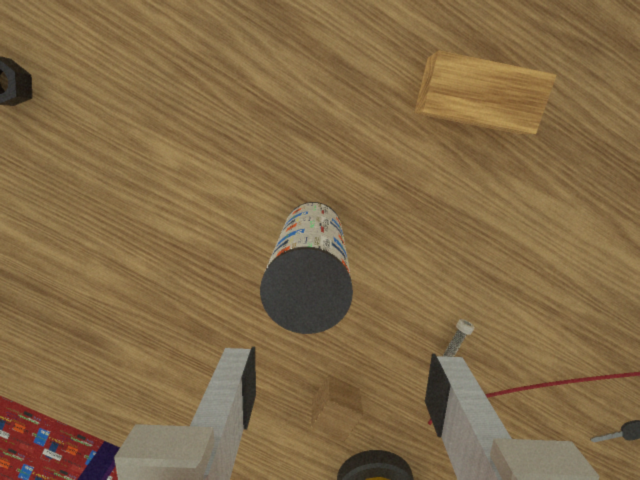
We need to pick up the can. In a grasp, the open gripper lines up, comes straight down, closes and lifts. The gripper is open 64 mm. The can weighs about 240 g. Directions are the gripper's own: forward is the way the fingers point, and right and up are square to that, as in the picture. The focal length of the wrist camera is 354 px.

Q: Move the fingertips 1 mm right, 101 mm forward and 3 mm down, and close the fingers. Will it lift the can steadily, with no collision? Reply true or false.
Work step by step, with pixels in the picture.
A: Open fingertips: [287, 273] and [385, 277]
Their height above the table: 105 mm
Way in: a finger hits the can at [280, 309].
Answer: false
